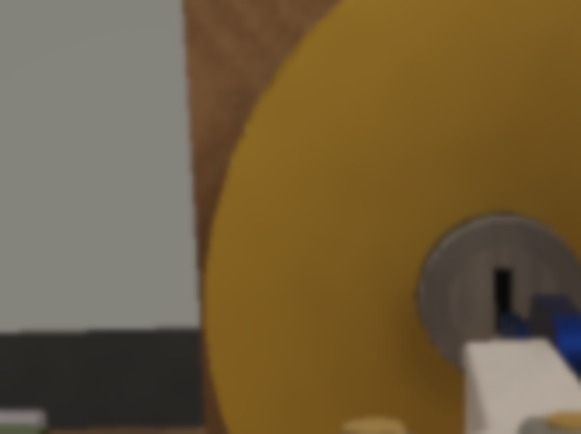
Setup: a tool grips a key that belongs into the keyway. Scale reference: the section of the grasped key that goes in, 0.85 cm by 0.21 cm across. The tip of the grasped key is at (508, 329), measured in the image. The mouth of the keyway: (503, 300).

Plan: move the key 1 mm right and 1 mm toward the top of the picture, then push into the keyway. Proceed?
Yes. It's already straight, so go ahead.
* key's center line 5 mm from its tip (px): (514, 337)
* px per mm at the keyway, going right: 7.5
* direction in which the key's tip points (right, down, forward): [0.06, -0.20, 0.98]
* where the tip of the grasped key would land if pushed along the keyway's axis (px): (494, 309)
